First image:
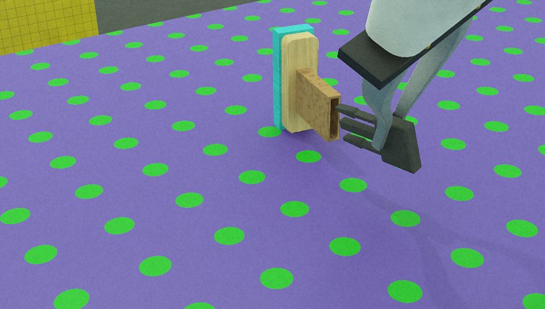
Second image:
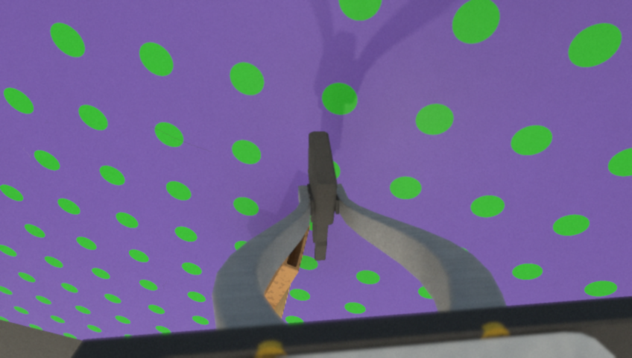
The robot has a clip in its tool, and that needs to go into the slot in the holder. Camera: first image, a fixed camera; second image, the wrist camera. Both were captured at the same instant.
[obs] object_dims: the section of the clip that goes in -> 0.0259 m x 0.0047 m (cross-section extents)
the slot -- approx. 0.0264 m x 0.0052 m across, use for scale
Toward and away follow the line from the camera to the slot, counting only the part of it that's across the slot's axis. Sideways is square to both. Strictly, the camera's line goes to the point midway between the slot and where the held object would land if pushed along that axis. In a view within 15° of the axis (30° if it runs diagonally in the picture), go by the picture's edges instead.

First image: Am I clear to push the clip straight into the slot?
No. Tilt the clip's tail end 16 degrees down in the image and 10 degrees towards the camera, pivoting on its leading end. Turn it 16 degrees clockwise, as seen from its tail end. Shift the clip 1.6 mm down in the image and 9.2 mm away from the camera. Then slide it straight in.
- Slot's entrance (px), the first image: (334, 118)
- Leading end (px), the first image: (342, 122)
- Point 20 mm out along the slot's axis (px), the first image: (350, 133)
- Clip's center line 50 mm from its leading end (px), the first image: (412, 148)
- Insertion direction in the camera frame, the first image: [-0.38, -0.44, 0.81]
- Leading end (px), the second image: (317, 238)
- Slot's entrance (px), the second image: (297, 244)
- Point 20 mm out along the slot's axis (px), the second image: (310, 221)
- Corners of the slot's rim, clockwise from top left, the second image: (298, 222), (307, 226), (296, 267), (286, 263)
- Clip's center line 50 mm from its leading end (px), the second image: (322, 157)
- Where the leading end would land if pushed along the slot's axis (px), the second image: (303, 260)
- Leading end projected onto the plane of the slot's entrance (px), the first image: (326, 108)
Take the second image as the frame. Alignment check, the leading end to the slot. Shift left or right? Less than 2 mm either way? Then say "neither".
Left
